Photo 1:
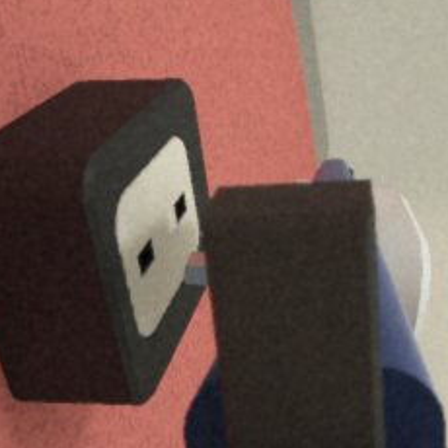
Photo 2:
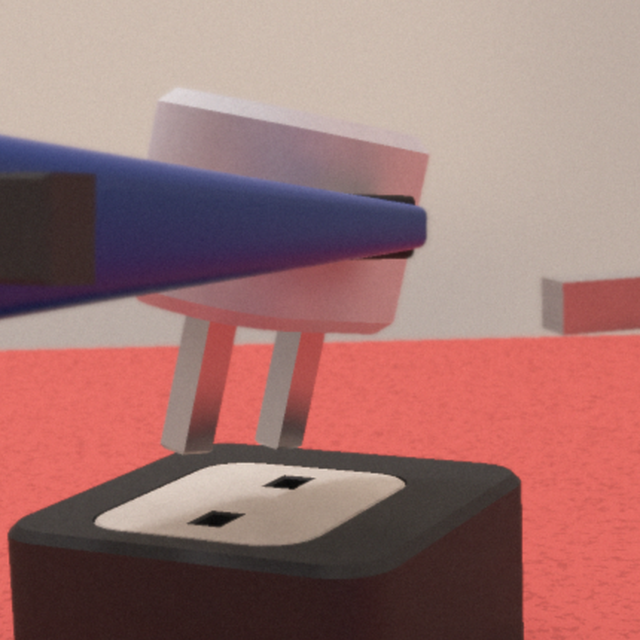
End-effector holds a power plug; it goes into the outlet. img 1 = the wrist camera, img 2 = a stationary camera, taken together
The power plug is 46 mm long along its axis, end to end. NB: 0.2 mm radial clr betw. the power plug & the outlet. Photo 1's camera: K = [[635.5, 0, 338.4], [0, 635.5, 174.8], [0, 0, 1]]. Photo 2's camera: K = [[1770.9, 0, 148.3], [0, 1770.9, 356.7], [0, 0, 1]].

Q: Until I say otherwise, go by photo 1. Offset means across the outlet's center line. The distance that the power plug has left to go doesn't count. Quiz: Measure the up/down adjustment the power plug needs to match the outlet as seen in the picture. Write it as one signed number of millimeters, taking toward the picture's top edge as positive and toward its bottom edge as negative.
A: +2.9 mm
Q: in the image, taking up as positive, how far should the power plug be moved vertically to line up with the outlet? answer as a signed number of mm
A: +2.9 mm
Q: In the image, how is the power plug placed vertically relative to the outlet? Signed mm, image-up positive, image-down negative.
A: -2.9 mm
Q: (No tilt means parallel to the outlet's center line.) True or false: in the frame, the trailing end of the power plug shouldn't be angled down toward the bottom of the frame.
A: True
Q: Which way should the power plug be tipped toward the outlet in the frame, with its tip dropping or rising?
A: dropping
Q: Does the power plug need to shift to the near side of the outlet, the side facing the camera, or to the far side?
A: far
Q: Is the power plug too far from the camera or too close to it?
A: Too close to the camera, by 4.7 mm.
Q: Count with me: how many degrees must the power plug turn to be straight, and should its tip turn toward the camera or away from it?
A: 13 degrees, away from the camera.
